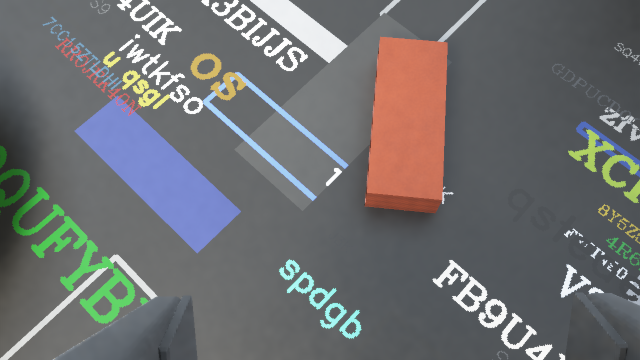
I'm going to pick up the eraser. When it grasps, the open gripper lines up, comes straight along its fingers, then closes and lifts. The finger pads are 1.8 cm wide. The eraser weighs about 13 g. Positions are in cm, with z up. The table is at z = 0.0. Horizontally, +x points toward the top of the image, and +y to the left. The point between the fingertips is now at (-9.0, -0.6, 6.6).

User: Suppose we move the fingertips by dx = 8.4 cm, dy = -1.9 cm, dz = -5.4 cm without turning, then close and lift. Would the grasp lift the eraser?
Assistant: Yes.

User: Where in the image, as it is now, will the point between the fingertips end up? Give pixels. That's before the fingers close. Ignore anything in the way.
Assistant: (414, 93)
